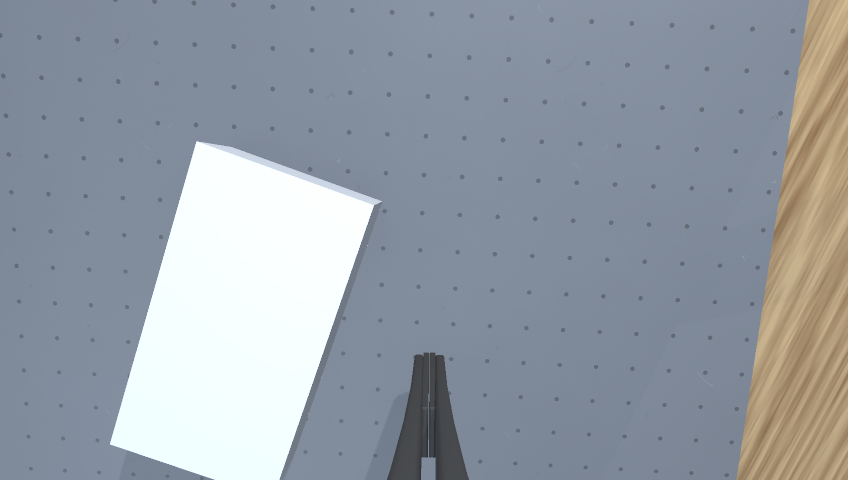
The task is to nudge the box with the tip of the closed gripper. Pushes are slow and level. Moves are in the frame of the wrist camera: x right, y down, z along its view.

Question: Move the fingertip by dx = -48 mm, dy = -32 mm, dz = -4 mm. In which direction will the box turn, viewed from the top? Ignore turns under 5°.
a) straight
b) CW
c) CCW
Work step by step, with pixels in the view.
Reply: The push goes from [429, 374] to [285, 281].
In the view, it goes mostly left.
The center of mass is at [251, 318].
The push's line passes above the center of mass.
Pushing left, above the center of mass, turns it counterclockwise.
Answer: c
